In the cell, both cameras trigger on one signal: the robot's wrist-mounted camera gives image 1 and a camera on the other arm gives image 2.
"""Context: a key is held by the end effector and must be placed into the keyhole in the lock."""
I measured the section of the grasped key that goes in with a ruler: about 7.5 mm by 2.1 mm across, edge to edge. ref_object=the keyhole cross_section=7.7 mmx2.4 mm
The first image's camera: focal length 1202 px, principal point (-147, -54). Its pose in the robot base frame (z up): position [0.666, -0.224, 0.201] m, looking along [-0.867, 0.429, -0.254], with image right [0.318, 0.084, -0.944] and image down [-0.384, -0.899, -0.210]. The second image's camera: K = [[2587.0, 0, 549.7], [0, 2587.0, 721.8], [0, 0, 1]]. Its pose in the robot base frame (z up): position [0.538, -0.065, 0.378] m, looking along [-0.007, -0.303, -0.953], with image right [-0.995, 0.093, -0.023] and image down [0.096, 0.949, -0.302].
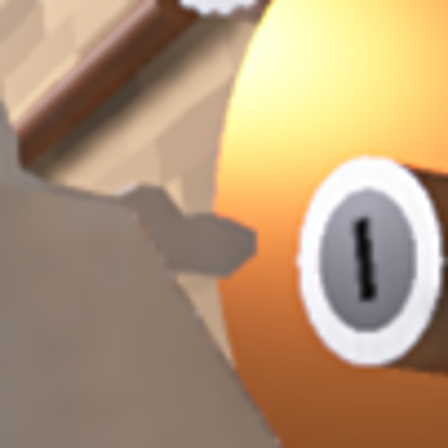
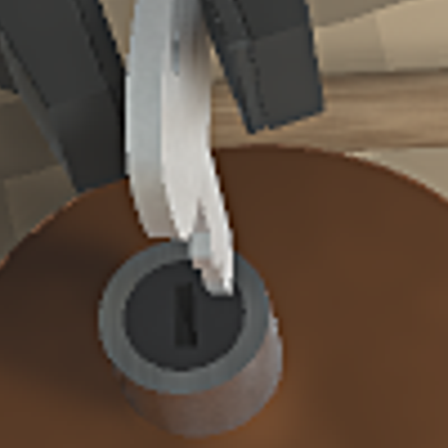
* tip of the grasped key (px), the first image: (250, 242)
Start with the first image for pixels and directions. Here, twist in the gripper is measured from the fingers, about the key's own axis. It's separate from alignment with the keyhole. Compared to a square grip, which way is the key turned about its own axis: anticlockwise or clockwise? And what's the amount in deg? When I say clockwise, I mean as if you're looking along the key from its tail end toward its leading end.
25 degrees clockwise
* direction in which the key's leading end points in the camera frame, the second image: [0.00, 0.31, 0.95]
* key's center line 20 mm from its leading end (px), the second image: (196, 189)
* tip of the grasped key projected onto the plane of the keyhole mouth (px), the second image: (232, 320)
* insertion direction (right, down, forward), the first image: [0.94, 0.21, 0.25]
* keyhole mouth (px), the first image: (364, 258)
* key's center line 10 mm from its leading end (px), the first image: (158, 227)
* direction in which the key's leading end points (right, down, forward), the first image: [0.95, 0.20, 0.24]
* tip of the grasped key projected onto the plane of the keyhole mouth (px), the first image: (326, 255)
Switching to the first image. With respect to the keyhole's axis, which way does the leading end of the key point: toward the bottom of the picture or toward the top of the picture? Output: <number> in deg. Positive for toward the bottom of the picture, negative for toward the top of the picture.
0
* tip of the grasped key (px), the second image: (221, 283)
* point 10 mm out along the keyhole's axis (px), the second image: (169, 273)
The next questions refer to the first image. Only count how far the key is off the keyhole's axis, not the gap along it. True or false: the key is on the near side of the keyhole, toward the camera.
False
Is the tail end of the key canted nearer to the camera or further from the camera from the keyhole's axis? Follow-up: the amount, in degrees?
1 degree further
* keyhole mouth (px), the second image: (184, 315)
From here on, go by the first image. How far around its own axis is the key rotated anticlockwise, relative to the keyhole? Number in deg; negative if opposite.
-9
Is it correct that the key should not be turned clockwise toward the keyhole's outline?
Yes
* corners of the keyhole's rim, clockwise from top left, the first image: (352, 220), (369, 215), (377, 299), (360, 302)
